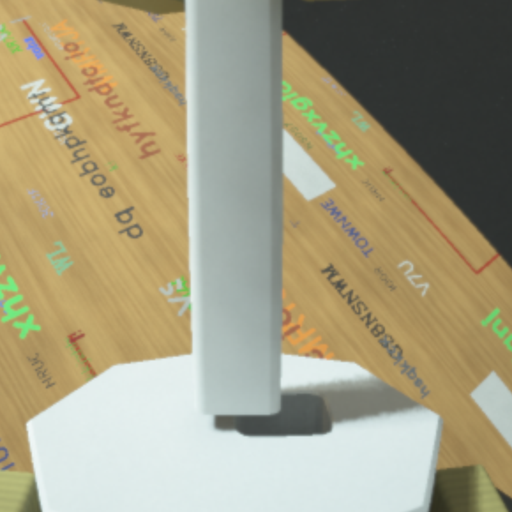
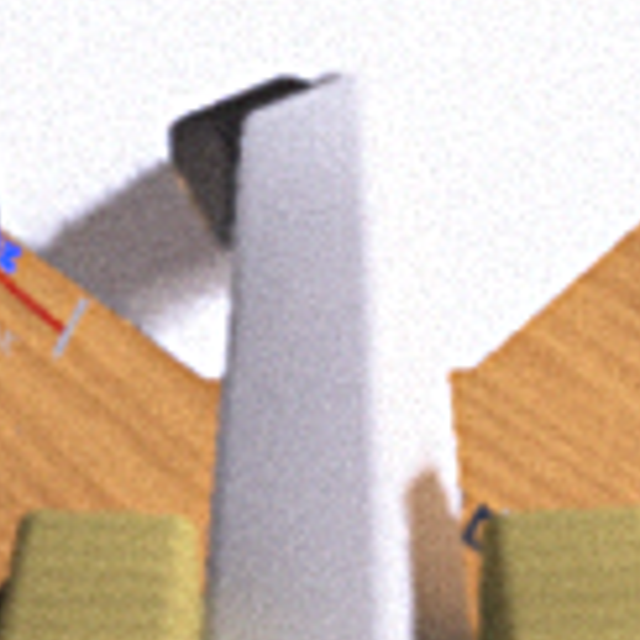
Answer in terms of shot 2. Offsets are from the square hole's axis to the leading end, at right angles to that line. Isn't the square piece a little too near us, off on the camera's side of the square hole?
Yes
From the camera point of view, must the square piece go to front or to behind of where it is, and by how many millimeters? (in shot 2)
To behind, 2.7 mm
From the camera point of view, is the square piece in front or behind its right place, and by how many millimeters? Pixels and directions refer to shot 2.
In front, 2.7 mm
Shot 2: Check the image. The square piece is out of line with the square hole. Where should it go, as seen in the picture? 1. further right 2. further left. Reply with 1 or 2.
2
